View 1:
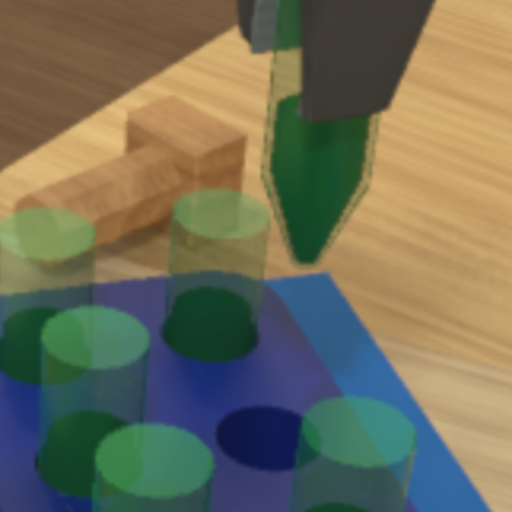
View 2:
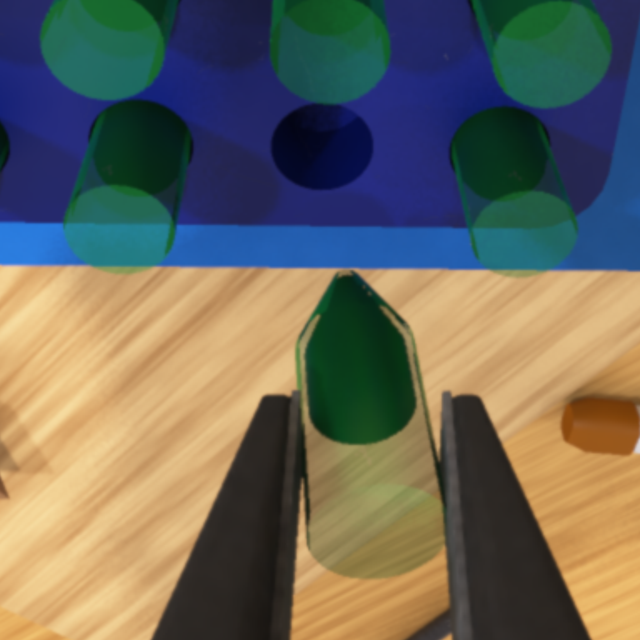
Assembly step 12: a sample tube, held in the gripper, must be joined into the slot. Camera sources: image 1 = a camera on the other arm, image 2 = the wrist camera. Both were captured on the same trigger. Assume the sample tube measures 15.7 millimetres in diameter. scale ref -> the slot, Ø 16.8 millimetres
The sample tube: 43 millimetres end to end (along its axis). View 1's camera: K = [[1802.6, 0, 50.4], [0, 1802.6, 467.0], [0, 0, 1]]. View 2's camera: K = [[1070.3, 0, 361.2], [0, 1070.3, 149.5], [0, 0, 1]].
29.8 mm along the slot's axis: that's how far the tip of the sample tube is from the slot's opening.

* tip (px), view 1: (304, 263)
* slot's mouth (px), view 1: (268, 437)
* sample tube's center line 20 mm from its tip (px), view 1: (320, 140)
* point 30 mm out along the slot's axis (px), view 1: (289, 276)
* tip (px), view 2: (346, 280)
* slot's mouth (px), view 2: (322, 147)
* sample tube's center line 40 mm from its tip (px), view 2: (376, 512)
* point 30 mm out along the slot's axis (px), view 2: (324, 260)
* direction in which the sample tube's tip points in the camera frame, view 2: [-0.09, -0.54, 0.84]
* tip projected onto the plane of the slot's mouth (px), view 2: (340, 166)
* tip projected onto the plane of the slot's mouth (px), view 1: (283, 423)
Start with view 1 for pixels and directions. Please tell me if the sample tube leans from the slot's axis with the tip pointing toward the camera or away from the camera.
toward
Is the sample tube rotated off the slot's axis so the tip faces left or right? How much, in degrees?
right, 1°
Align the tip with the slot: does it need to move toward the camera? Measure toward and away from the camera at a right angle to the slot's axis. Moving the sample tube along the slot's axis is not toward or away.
yes
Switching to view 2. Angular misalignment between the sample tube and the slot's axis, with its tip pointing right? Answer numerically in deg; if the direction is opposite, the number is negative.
-3
